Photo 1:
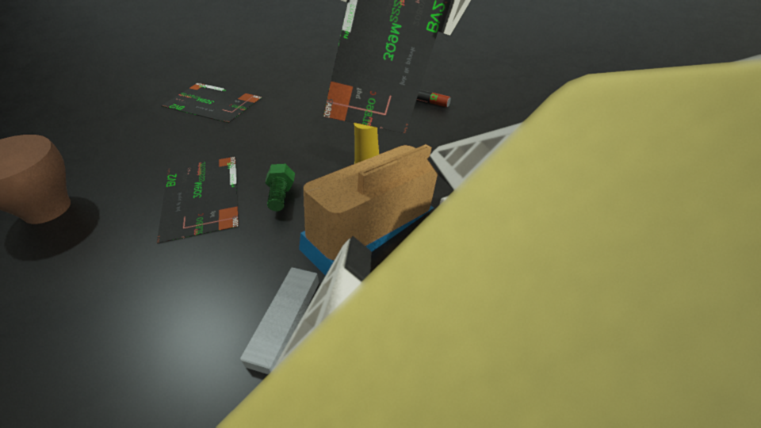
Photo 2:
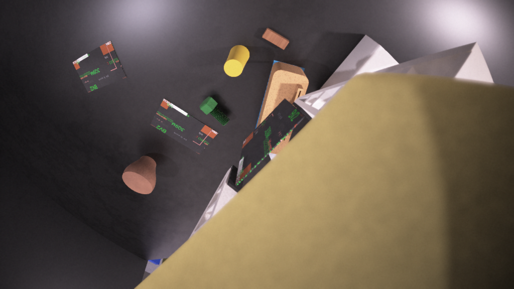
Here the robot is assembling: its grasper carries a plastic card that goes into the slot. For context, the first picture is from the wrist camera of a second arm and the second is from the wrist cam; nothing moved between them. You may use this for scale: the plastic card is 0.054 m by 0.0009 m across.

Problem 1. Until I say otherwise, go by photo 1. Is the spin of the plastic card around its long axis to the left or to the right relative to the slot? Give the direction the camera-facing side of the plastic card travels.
left

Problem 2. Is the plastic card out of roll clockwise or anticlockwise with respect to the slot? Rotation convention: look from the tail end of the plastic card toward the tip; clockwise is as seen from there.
clockwise

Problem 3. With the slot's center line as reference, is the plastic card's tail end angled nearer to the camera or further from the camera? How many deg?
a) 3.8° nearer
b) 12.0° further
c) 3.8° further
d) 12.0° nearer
b

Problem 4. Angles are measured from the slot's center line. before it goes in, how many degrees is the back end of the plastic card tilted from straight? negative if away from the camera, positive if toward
-12.0°

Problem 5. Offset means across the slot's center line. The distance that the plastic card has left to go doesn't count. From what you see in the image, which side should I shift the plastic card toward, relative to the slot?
The right

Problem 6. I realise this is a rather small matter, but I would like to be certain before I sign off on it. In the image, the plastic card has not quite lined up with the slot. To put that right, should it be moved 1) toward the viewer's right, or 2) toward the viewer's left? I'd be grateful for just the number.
1

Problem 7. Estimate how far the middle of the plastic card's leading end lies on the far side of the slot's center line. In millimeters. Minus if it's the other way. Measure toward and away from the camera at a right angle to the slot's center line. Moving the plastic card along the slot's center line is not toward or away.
+15.2

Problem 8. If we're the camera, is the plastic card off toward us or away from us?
away from us
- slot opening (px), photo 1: (397, 159)
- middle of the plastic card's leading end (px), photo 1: (365, 125)
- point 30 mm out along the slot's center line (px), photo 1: (403, 113)
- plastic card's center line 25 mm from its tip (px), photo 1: (376, 84)
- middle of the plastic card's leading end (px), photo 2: (264, 120)
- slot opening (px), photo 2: (291, 116)
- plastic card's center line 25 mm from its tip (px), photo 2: (265, 126)
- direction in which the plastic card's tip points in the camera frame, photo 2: [0.00, -0.30, 0.95]
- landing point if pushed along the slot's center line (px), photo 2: (264, 114)
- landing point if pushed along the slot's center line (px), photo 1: (364, 143)

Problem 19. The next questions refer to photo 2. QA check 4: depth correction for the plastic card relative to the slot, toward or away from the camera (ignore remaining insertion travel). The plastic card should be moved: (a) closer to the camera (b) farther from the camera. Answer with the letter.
b

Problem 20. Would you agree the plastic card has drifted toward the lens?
Yes
